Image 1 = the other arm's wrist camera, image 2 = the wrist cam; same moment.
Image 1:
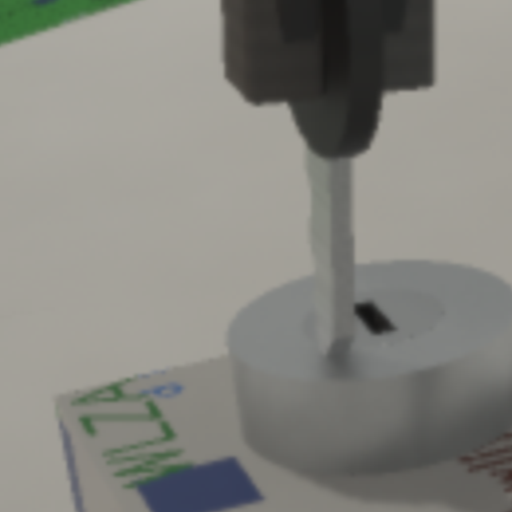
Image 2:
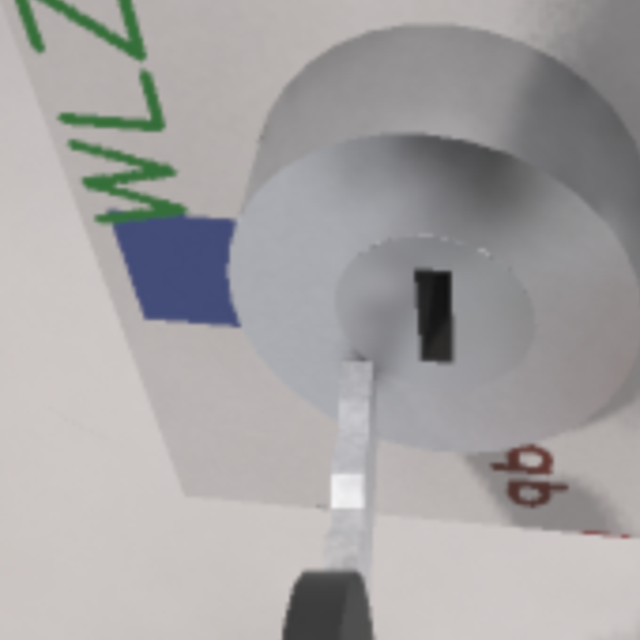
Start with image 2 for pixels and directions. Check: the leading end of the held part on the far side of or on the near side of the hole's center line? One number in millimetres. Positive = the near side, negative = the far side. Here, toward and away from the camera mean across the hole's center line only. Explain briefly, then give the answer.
Image 2: tip at (360, 373), hole at (435, 317)
Image 1: tip at (333, 350), hole at (372, 318)
Let g be the gap along the axis, d the offset away from image 2's camera, and s the offset to the right in image 2
s ≈ -4.6 mm
In image 2 it looks 5.1 mm out along the axis: 0.72 g + 0.69 d + 0.02 s = 5.1
In image 1 it looks -2.6 mm out along the axis: 0.92 g - 0.39 d + 0.02 s = -2.6
Solving: g = 0.3 mm, d = 7.2 mm
So: -7.2

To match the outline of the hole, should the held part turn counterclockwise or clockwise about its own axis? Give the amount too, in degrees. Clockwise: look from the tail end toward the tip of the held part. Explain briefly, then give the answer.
Across its tip, its midline runs from (345, 373) to (374, 373)
Matched to the hole, that would run from (345, 373) to (374, 373)
So it's rolled about 0°
So: 0°

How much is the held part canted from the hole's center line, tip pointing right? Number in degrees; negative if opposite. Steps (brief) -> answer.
Tip at (360, 373)
20 mm back along its center line: (347, 597)
If it were straight, that would be at (314, 595)
The difference has a component of 32.5 px right
At about 14.59 px/mm, that's 32.5 / 14.59 = 2.2 mm
Its tail end leans asin(2.2 / 20) = 6° that way, so its tip points left
So: -6
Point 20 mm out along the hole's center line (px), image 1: (346, 131)
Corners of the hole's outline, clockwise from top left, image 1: (348, 306), (371, 300), (398, 330), (373, 336)
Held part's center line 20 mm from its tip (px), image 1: (327, 156)
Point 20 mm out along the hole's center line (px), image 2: (394, 549)
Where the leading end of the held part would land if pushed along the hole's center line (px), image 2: (360, 370)
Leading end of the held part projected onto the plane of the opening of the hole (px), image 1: (333, 353)

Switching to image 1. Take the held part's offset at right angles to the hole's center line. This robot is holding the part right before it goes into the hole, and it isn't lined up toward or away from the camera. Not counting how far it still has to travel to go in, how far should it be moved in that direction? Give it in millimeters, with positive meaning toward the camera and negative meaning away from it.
-7.4 mm

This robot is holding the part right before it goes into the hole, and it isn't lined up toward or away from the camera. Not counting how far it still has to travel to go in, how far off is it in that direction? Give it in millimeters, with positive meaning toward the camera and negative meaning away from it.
+7.4 mm
